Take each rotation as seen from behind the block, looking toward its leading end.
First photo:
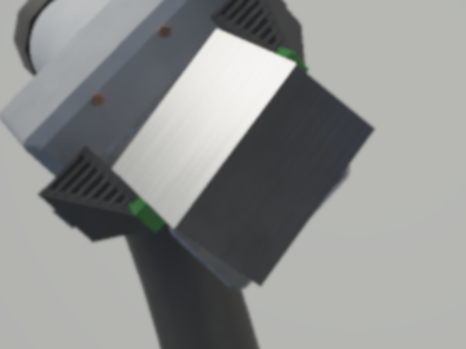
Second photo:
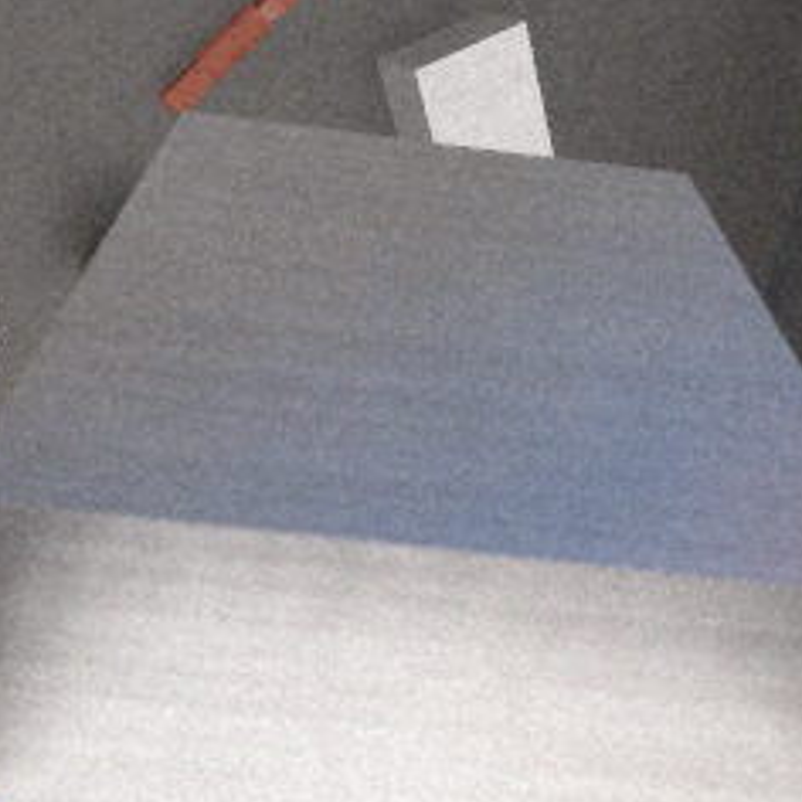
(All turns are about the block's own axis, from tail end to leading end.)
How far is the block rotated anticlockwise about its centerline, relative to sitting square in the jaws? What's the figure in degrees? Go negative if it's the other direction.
-7

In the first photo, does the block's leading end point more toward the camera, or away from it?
Toward

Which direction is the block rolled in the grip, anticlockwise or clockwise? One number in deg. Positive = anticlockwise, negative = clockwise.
-7

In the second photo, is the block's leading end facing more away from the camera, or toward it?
Away
